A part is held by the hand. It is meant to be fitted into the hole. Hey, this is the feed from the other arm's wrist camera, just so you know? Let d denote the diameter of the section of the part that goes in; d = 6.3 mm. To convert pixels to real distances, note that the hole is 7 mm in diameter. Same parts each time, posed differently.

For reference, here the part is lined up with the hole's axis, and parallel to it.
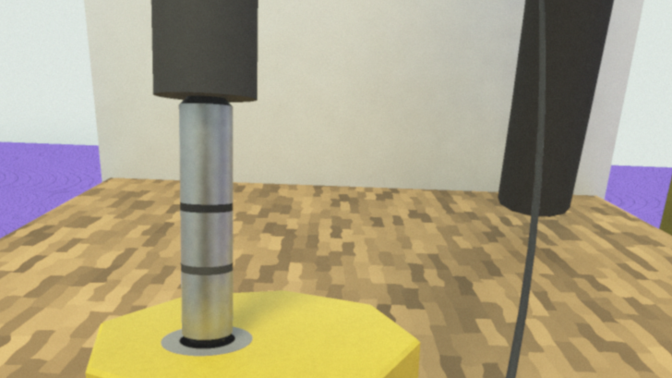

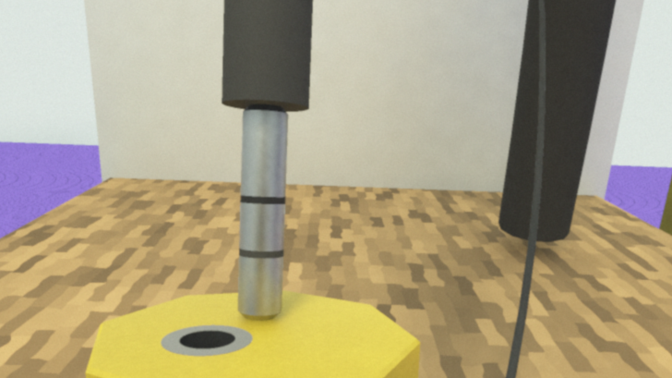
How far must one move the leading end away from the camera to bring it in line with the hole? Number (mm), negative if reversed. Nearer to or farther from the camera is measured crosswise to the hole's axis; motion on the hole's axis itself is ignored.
-8.3
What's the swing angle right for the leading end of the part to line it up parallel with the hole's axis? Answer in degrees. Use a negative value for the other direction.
1
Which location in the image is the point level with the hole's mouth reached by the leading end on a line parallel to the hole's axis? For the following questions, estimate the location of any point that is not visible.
(259, 318)
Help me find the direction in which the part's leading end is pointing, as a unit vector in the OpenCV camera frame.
[-0.04, 0.99, 0.10]
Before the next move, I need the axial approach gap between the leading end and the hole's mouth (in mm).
0.3

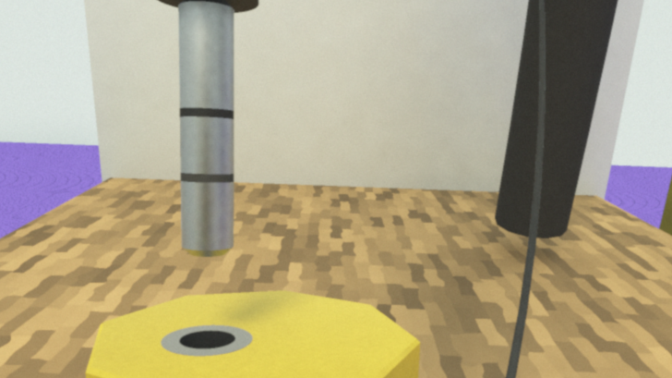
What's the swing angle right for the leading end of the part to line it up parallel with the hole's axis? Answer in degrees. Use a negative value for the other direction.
0
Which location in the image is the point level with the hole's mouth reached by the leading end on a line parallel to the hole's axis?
(208, 339)
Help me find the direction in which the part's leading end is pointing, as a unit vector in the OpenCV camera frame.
[-0.03, 0.99, 0.15]
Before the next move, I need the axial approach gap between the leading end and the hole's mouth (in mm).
11.2

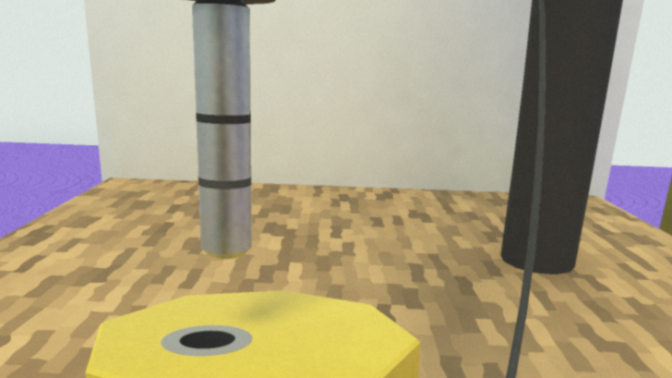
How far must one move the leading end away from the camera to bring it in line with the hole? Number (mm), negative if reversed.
-0.8
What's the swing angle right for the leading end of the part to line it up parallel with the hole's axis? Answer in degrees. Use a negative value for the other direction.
-1
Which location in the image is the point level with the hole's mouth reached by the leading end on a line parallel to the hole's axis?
(226, 336)
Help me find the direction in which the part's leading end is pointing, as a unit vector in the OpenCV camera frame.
[-0.04, 0.96, 0.29]
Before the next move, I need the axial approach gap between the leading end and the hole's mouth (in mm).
11.1
